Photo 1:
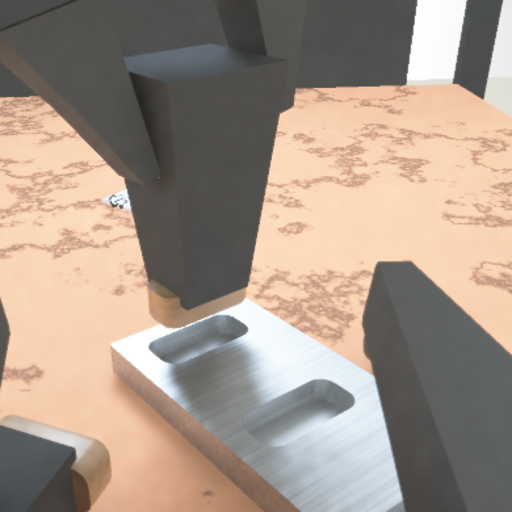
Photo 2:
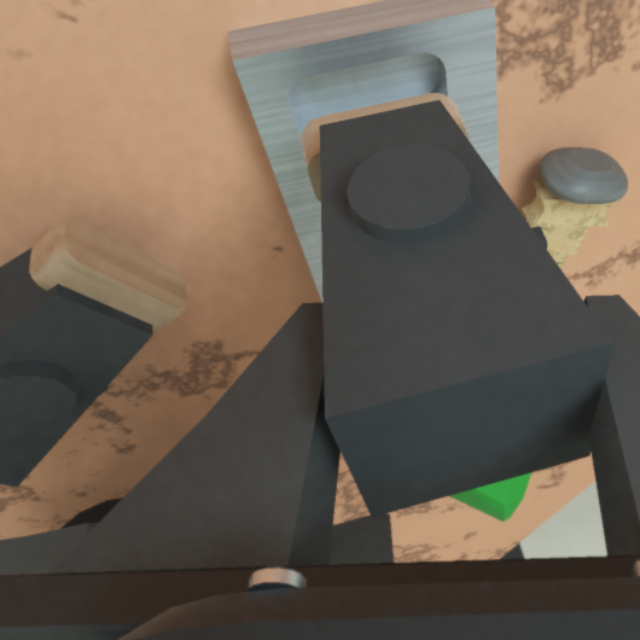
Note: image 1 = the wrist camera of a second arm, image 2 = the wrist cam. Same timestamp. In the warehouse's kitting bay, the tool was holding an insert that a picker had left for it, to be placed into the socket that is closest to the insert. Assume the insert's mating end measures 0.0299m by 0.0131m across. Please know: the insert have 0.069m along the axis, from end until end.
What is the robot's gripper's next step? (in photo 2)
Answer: It's lined up and straight, so push it straight in.
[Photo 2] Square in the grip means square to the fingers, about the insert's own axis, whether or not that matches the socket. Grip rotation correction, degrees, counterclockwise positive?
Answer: -2.8°
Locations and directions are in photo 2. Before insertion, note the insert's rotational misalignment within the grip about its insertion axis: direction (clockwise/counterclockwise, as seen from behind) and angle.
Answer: Counterclockwise, 2.8°
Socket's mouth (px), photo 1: [199, 337]
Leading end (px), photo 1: [198, 307]
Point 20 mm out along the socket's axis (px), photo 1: [198, 279]
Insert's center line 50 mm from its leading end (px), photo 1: [193, 138]
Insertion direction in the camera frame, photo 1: [0.02, 0.86, 0.52]
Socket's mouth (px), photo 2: [370, 98]
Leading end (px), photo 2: [381, 132]
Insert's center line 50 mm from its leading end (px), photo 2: [444, 332]
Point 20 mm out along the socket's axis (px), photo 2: [391, 161]
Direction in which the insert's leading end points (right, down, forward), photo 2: [-0.27, -0.78, 0.56]
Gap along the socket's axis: 11 mm
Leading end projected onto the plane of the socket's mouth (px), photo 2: [370, 99]
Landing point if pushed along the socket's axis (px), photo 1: [199, 338]
